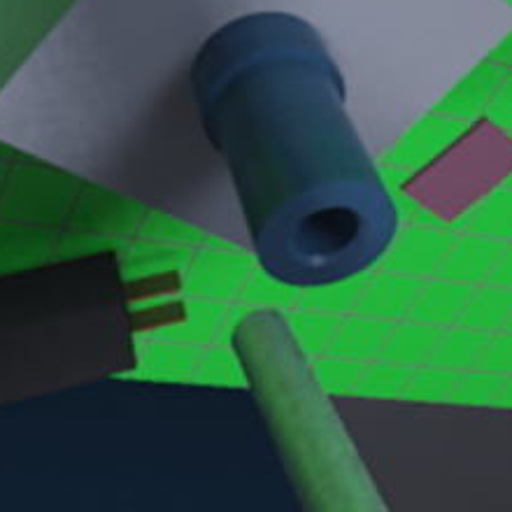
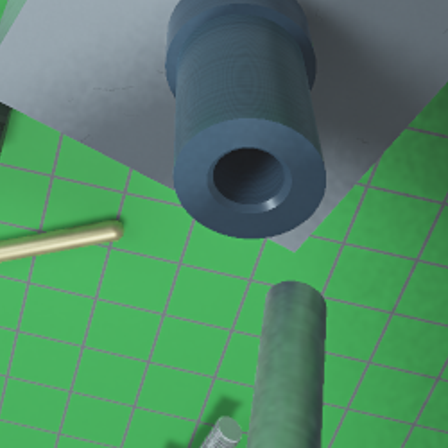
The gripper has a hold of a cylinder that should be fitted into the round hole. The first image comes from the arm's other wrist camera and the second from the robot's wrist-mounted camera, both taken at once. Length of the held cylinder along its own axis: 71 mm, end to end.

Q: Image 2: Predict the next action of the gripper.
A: Swing the cylinder's tail end 8 deg to the right and 5 deg away from the viewer, pivoting on its leading end. Move the cylinder 4.7 mm to the left and 12.9 mm toward the viewer. Then guide it straight in.
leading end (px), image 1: (256, 326)
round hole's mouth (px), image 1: (328, 236)
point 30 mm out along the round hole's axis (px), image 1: (408, 429)
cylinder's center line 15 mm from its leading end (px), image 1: (298, 415)
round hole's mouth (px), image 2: (249, 180)
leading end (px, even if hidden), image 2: (296, 299)
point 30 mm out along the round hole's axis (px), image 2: (263, 355)
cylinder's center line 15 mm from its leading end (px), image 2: (289, 385)
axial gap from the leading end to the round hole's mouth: 9.6 mm
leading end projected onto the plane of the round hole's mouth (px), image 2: (289, 249)
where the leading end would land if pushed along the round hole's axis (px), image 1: (239, 270)

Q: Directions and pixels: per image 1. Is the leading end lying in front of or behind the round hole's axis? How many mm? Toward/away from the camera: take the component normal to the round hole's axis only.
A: behind, 0.4 mm
